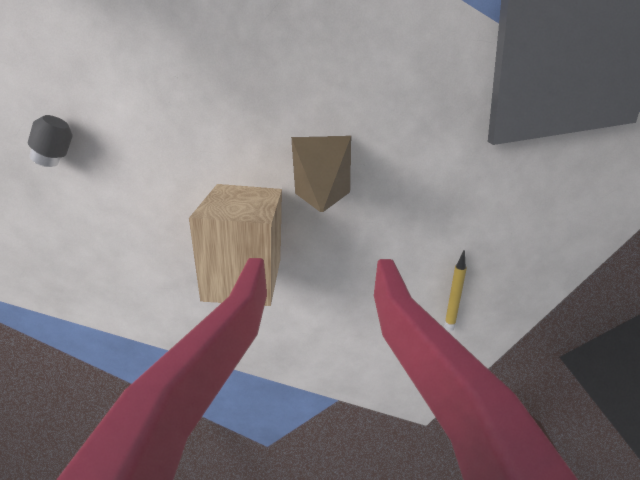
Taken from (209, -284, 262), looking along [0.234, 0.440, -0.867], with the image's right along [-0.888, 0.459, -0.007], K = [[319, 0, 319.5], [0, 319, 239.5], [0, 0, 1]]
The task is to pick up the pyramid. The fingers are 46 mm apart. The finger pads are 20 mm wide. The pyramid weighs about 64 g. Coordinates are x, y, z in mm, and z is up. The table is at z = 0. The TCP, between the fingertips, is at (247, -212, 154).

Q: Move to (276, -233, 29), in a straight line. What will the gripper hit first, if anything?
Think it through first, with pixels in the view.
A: Path of the gripper's tip: (320, 278) to (273, 172)
Height above the table: 154 mm to 29 mm
After 75 mm, a finger hits the pyramid at (325, 210).
Answer: The pyramid
